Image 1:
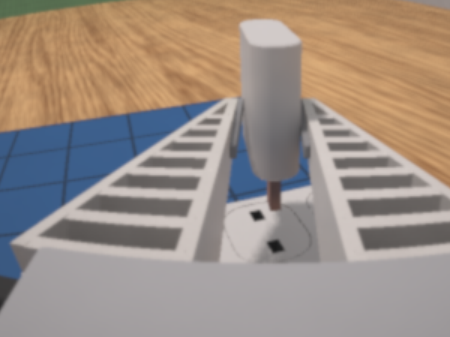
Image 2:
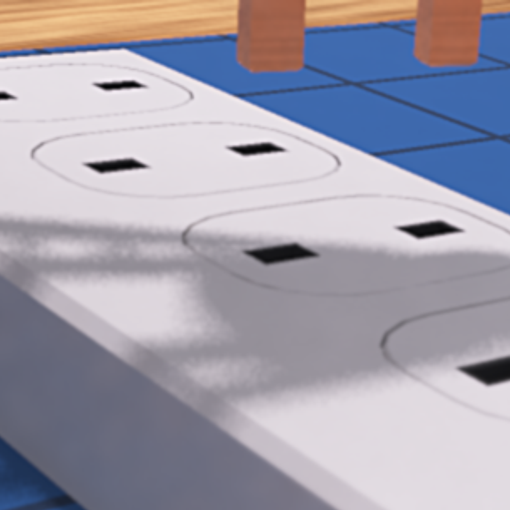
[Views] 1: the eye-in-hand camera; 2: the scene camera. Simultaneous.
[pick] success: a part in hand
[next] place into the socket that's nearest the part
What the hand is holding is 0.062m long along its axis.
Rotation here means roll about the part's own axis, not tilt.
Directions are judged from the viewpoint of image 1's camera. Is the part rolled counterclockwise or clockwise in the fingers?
Counterclockwise
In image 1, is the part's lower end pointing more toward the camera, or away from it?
Away
